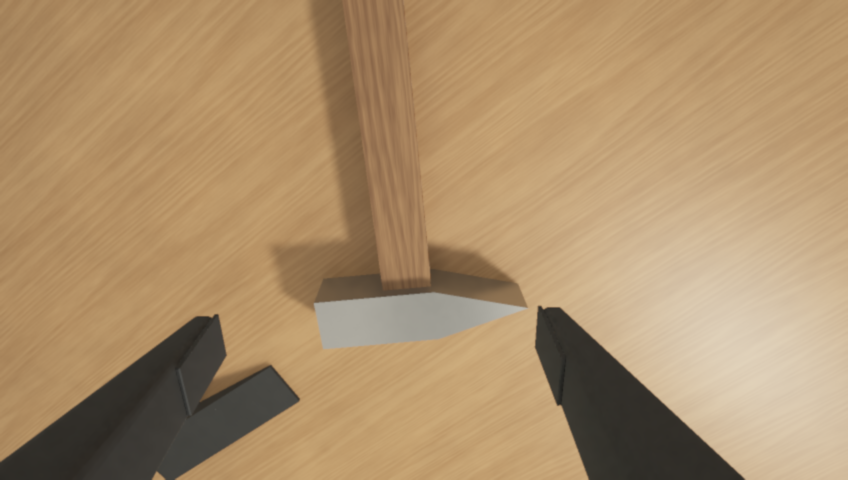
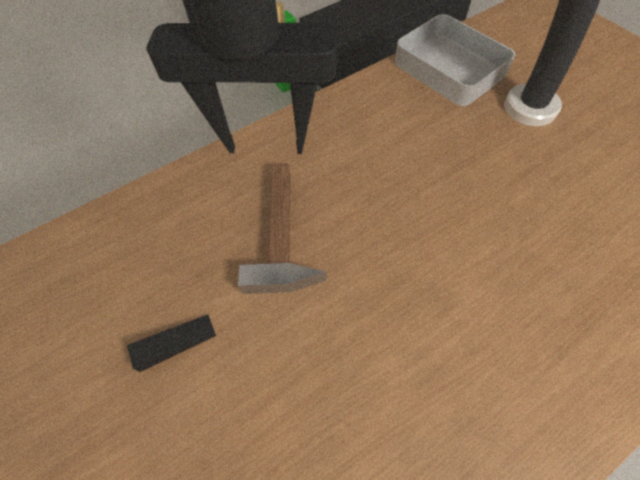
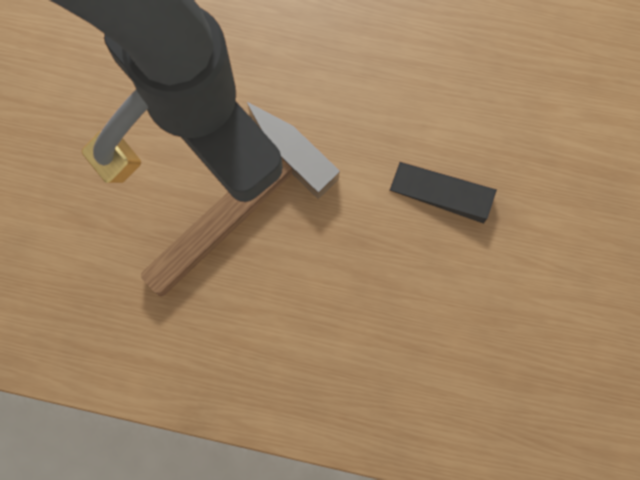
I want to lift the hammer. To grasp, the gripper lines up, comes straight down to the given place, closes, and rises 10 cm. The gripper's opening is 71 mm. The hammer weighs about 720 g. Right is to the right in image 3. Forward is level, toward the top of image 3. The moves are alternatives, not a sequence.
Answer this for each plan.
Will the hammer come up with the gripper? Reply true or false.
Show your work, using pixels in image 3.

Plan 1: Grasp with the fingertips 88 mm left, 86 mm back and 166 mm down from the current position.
Open fingertips: (117, 263) and (162, 317)
Their height above the table: 9 mm
Way in: clear.
Between the pads: nothing. They close 4 mm to the side of it.
Answer: false

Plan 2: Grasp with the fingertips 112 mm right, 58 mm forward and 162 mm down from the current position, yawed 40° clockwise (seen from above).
Open fingertips: (341, 117) and (342, 183)
Their height above the table: 12 mm
Way in: clear.
The fingers overlap it by 18 mm from their tips.
They only catch its edge, so the first finger pushes it aside.
Answer: false
